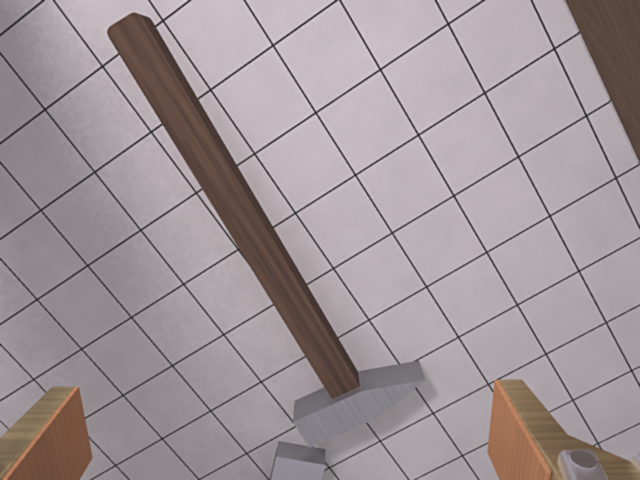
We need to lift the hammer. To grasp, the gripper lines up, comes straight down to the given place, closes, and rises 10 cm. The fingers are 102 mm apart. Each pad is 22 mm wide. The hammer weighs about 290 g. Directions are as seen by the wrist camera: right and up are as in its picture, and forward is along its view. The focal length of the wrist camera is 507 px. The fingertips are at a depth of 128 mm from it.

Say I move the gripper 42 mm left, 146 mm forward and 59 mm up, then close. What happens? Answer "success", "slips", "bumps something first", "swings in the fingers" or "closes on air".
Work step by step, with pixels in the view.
Open fingertips: (133, 216) and (321, 212)
Their height above the table: 20 mm
Way in: clear.
Between the pads: nothing. They close 4 mm short of it.
Answer: closes on air
